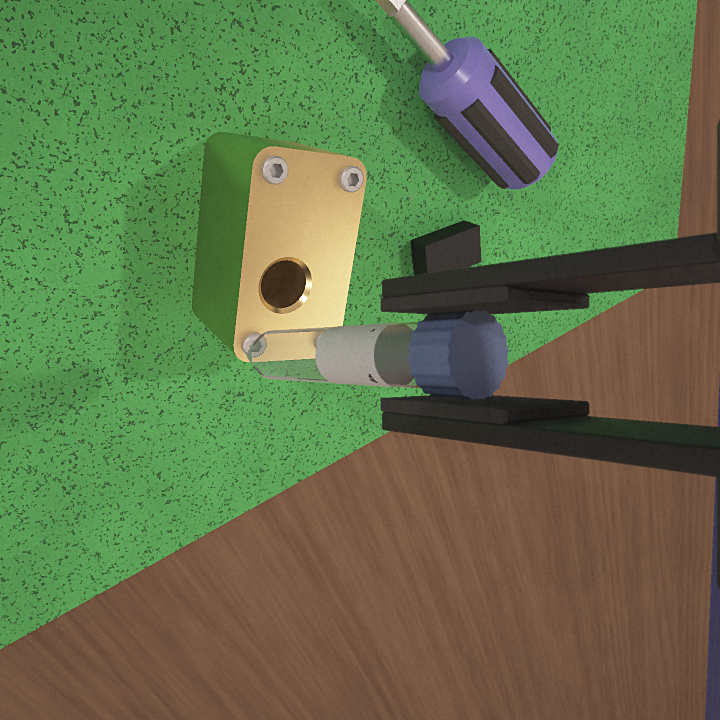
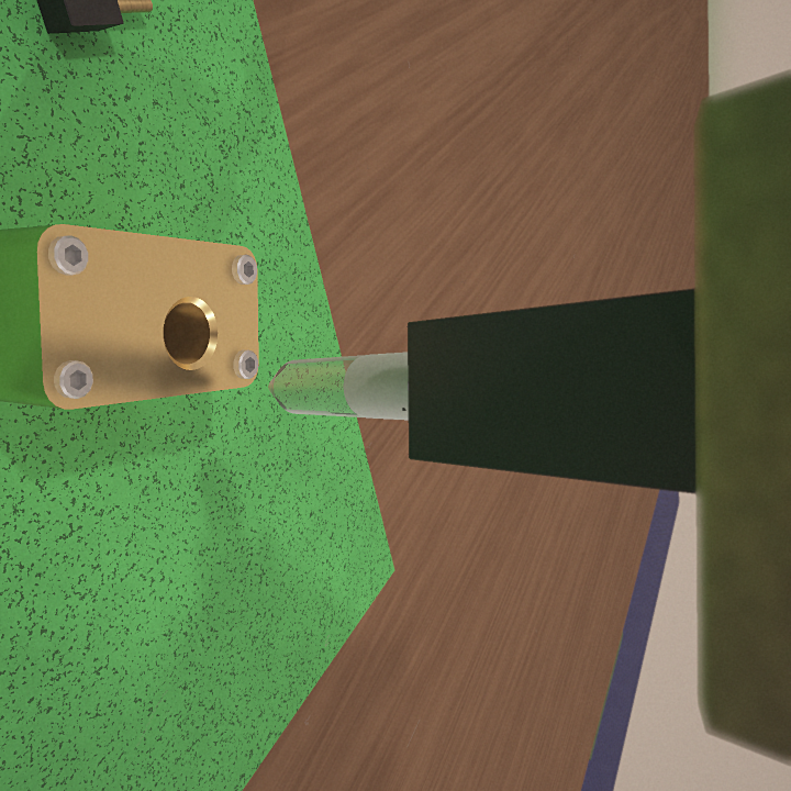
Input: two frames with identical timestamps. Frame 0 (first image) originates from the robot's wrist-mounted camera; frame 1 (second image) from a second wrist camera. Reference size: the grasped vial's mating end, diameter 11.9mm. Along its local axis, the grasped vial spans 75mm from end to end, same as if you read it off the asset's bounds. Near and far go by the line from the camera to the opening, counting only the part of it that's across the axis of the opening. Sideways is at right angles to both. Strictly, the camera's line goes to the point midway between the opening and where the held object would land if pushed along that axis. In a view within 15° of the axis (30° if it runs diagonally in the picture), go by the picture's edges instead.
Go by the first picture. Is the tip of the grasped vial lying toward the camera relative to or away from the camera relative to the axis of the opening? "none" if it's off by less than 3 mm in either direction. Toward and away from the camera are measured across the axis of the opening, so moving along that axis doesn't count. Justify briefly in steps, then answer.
The first picture: tip at (251, 354), opening at (285, 285)
The second picture: tip at (273, 386), opening at (191, 333)
Let g be the gap along the axis, d the offset away from the first picture's camera, and s the offset downward in the first picture
s ≈ 19.7 mm
In the first picture it looks 2.3 mm out along the axis: 0.52 g + 0.85 d - 0.09 s = 2.3
In the second picture it looks 11.7 mm across the axis (down is positive): -0.84 d + 0.54 s = 11.7
Solving: g = 9.9 mm, d = -1.3 mm
So: none
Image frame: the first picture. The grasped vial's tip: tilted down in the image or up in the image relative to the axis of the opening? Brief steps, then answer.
Tip at (251, 354)
50 mm back along its center line: (378, 354)
If it were straight, that would be at (353, 449)
The difference has a component of 90.2 px up in the image
At about 5.16 px/mm, that's 90.2 / 5.16 = 17.5 mm
Its tail end leans asin(17.5 / 50) = 20° that way, so its tip points down in the image
So: down
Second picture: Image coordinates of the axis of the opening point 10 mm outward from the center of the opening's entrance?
(225, 334)
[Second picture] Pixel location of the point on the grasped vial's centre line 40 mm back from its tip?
(378, 386)
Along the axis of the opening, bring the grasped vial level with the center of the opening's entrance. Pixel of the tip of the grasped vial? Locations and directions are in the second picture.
(241, 384)
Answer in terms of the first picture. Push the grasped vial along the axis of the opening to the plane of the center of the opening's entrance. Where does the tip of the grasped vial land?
(236, 341)
